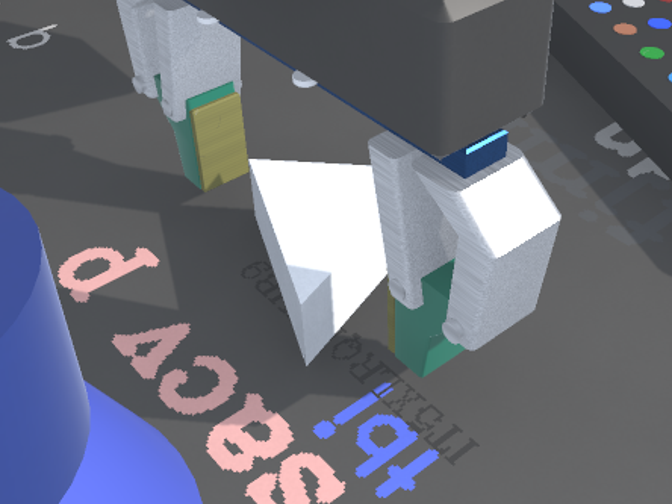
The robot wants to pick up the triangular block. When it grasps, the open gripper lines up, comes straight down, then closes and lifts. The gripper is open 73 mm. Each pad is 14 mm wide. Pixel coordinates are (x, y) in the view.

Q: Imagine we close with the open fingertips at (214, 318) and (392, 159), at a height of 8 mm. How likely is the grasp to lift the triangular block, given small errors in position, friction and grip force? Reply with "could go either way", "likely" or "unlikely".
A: could go either way
